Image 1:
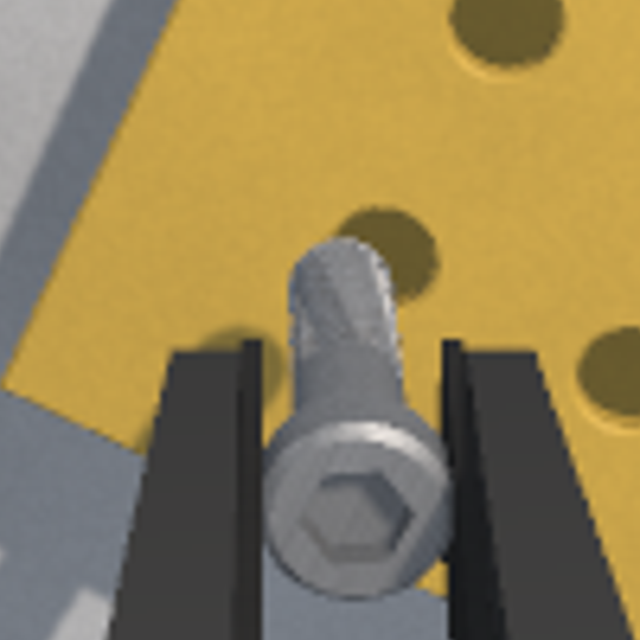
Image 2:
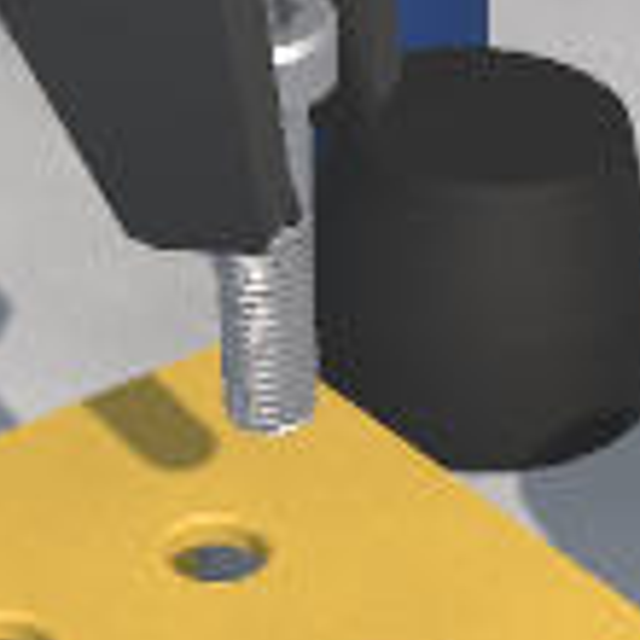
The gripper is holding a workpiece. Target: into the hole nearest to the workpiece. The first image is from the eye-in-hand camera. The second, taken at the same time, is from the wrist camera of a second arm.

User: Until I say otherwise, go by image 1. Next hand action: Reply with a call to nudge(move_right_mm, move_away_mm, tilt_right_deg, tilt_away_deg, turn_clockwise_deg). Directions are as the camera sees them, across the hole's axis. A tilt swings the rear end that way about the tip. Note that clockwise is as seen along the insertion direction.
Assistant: nudge(2.0, 2.5, -8, 1, 0)
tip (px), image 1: (340, 284)
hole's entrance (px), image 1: (380, 262)
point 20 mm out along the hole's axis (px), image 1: (346, 393)
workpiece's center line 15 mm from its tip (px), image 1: (348, 392)
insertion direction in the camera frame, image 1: [0.13, -0.32, 0.94]
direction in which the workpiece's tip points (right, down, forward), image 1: [0.00, -0.33, 0.94]
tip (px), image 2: (271, 406)
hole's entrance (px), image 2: (215, 547)
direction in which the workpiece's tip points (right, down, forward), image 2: [0.07, 0.74, 0.67]
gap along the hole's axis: 11.3 mm
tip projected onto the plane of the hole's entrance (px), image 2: (264, 550)
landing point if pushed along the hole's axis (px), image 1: (360, 217)

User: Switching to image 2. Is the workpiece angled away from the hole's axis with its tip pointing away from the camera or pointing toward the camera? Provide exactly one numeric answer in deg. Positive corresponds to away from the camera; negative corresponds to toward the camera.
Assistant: 6.7

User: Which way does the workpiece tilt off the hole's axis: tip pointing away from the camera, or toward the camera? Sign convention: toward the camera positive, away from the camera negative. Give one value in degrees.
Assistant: -6.7
